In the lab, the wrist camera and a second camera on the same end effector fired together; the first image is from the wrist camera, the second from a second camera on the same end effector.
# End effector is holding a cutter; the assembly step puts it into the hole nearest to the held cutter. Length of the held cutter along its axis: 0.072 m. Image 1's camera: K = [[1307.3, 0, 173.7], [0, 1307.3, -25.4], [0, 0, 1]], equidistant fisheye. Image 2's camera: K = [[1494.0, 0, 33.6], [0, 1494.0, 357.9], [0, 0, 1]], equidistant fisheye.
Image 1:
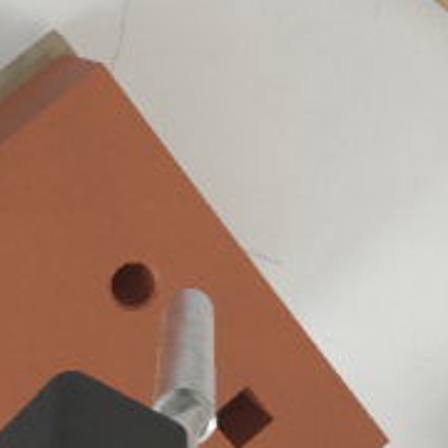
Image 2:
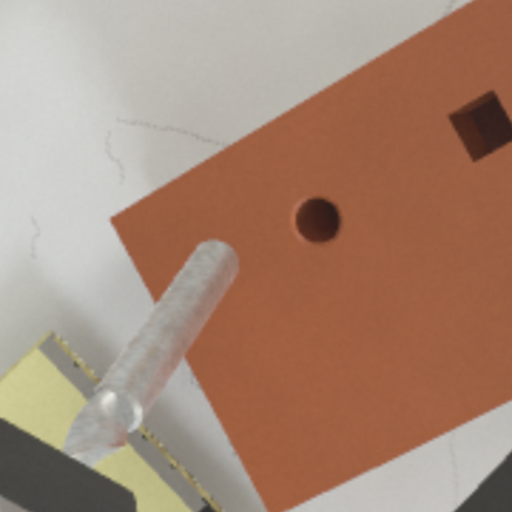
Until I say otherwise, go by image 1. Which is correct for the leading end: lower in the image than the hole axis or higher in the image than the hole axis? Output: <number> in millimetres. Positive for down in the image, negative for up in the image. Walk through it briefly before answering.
Leading end at (188, 310), hole at (134, 285)
Gap along the axis ≈ 28.4 mm
Pushed straight in, it lands at (117, 257)
Its miss has a component of 29.0 px up in the image
Scale that way ≈ 7.53 px/mm
Offset = 29.0 / 7.53 = 3.9 mm
So: -3.9

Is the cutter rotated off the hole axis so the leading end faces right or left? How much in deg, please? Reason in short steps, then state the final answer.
Leading end at (188, 310)
30 mm back along its center line: (184, 409)
If it were straight, that would be at (298, 392)
The difference has a component of 108.2 px left
At about 10.96 px/mm, that's 108.2 / 10.96 = 9.9 mm
Its rear end leans asin(9.9 / 30) = 19° that way, so its leading end points right
So: Right, 19 degrees
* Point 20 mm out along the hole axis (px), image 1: (183, 324)
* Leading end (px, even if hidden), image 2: (217, 259)
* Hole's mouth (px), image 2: (316, 220)
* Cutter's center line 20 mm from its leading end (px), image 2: (158, 347)
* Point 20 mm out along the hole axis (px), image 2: (273, 237)
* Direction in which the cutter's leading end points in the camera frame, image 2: [0.40, -0.50, 0.77]
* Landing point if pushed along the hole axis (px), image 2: (286, 233)
